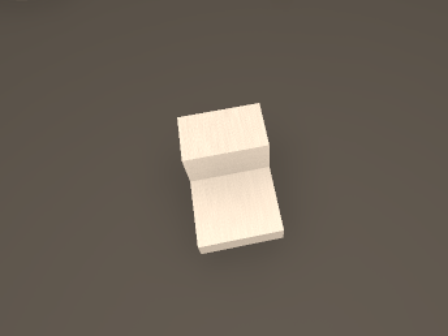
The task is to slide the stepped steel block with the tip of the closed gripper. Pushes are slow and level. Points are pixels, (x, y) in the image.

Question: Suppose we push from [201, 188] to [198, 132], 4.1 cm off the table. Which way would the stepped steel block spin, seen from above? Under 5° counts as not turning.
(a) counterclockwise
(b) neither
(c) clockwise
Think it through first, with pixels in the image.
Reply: In the image, it goes mostly up.
The center of mass is at [228, 167]. Projected to the push's height, it's at [225, 151].
The push's line passes left of the center of mass.
Pushing up, left of the center of mass, turns it clockwise.
Answer: c
